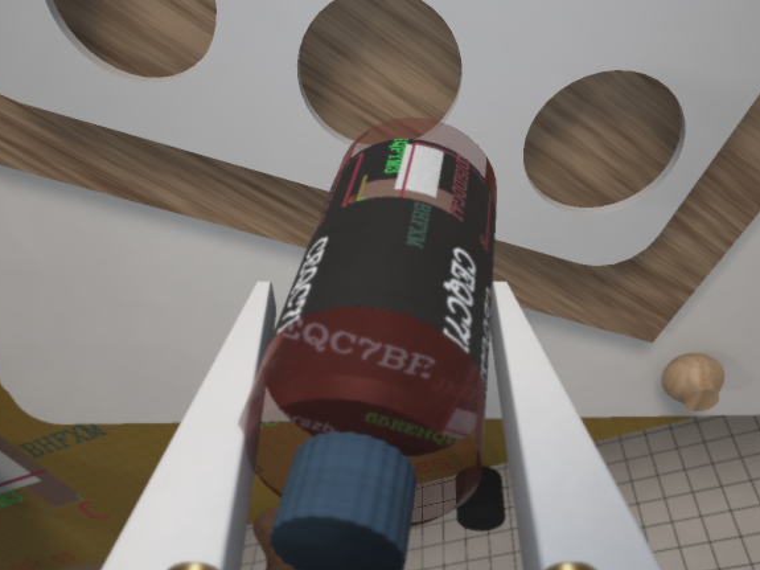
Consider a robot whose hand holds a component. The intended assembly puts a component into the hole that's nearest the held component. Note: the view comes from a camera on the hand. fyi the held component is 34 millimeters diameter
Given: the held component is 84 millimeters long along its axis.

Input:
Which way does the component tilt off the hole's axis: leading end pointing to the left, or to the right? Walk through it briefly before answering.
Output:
Leading end at (417, 187)
50 mm back along its center line: (380, 353)
If it were straight, that would be at (412, 351)
The difference has a component of 31.2 px to the left
At about 6.28 px/mm, that's 31.2 / 6.28 = 5.0 mm
Its tail end leans asin(5.0 / 50) = 6° that way, so its leading end points to the right
=> right
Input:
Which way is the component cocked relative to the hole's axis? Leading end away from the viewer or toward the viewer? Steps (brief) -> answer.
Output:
Leading end at (417, 187)
50 mm back along its center line: (380, 353)
If it were straight, that would be at (412, 351)
The difference has a component of 6.8 px away from the viewer
At about 4.46 px/mm, that's 6.8 / 4.46 = 1.5 mm
Its tail end leans asin(1.5 / 50) = 2° that way, so its leading end points toward the viewer
=> toward
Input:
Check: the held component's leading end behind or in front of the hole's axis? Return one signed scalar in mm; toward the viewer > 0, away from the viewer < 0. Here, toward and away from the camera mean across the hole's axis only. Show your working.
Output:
Leading end at (417, 187), hole at (379, 76)
Gap along the axis ≈ 46.9 mm
Pushed straight in, it lands at (419, 97)
Its miss has a component of 16.6 px away from the viewer
Scale that way ≈ 3.68 px/mm
Offset = 16.6 / 3.68 = 4.5 mm
=> -4.5
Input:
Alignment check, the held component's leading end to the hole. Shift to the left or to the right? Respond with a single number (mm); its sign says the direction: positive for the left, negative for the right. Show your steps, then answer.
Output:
Leading end at (417, 187), hole at (379, 76)
Gap along the axis ≈ 46.9 mm
Pushed straight in, it lands at (419, 97)
Its miss has a component of 42.2 px to the right
Scale that way ≈ 3.76 px/mm
Offset = 42.2 / 3.76 = 11.2 mm
=> 11.2
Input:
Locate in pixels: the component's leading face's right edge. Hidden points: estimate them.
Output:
(486, 197)
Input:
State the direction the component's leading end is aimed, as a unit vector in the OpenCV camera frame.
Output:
[0.16, -0.68, 0.72]
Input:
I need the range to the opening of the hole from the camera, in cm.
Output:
18.4 cm
